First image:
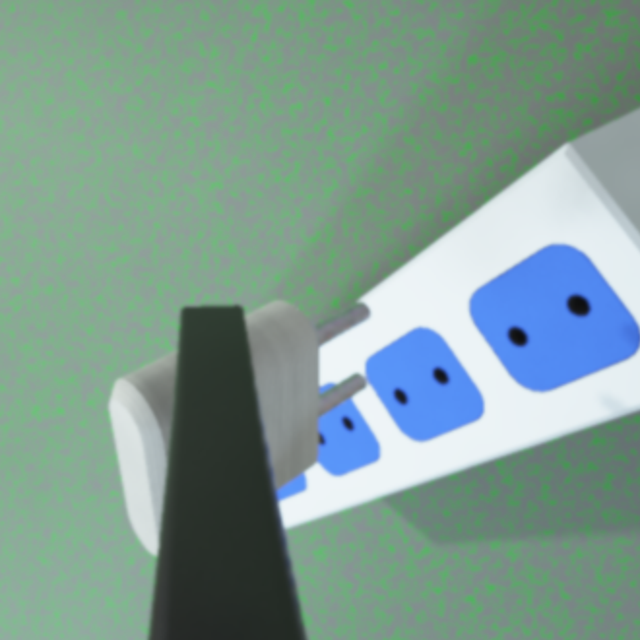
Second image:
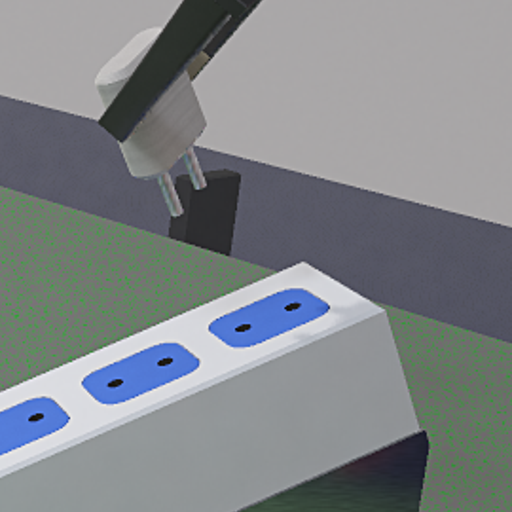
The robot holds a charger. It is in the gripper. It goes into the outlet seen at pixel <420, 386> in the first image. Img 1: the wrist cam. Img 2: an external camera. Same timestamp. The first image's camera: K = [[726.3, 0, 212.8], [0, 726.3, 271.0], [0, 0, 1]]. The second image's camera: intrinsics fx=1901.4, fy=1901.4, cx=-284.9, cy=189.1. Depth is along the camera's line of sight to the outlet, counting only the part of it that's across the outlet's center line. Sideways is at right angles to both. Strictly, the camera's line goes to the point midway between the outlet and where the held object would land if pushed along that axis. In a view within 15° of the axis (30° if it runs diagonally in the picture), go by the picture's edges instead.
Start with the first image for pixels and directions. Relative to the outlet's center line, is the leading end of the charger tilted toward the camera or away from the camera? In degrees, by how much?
toward, 3°
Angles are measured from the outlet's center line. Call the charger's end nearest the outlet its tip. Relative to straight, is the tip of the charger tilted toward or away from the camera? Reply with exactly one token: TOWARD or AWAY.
TOWARD
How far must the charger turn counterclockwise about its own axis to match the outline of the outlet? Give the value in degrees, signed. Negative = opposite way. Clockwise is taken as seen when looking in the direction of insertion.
-39
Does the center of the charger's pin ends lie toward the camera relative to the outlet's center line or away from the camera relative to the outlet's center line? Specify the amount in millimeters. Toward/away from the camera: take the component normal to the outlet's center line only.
toward, 41.0 mm
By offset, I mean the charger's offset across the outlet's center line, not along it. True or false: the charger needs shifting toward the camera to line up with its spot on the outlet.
False
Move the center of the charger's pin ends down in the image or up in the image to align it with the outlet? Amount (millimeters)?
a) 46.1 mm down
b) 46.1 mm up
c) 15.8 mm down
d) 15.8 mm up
c
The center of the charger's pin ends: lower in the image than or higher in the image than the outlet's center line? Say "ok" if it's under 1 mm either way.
higher
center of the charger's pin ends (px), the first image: [363, 345]
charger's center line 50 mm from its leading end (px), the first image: [176, 456]
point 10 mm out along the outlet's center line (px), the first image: [398, 401]
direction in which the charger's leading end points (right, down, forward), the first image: [0.79, -0.36, 0.50]
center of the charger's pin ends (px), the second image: [189, 200]
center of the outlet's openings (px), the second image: [140, 372]
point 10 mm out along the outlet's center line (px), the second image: [131, 347]
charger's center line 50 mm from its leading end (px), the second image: [140, 73]
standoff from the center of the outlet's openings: 44.3 mm
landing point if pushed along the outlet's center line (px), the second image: [224, 311]
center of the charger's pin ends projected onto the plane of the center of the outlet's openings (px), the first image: [478, 276]
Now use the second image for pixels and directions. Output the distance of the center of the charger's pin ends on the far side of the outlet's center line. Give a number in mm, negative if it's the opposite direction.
28.0
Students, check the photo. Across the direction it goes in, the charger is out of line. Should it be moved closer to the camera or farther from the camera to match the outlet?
Closer
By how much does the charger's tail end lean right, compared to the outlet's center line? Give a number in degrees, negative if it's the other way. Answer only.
-3
